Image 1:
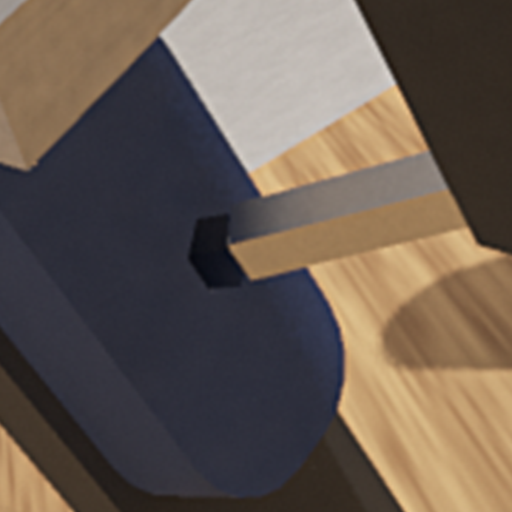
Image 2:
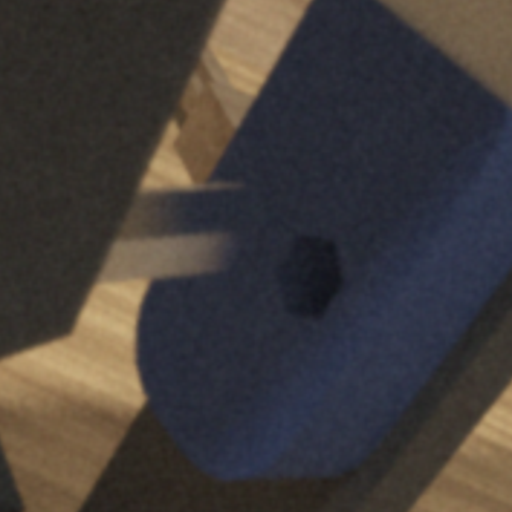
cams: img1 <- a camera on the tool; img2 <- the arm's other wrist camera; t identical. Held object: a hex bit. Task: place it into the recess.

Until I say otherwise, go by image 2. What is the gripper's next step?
Swing the hex bit's rear end 6 deg toward the top of the picture and 9 deg to the far side, pivoting on its leading end. Twist it 2 deg clockwise, as seen from its rear end. Shift the hex bit 4 mm toward the bottom of the picture and 1 mm to the near side. Then push it straight in.
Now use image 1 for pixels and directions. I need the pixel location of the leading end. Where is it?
(250, 240)
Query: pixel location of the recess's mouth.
(219, 252)
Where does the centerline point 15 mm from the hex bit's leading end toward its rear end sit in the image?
(372, 208)
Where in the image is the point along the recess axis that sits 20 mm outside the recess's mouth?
(357, 236)
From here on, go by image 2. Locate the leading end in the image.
(237, 224)
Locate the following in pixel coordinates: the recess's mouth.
(309, 277)
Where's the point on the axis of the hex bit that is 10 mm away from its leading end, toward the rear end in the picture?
(170, 230)
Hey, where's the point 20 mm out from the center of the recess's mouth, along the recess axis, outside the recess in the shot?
(157, 266)
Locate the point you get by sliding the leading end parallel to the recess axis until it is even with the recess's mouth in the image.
(308, 231)
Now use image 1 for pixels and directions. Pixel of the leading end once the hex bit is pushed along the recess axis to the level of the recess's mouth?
(186, 248)
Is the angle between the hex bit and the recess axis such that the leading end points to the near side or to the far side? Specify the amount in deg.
9 deg to the near side
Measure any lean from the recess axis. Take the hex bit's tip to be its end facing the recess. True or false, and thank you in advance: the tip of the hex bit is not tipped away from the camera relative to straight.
True
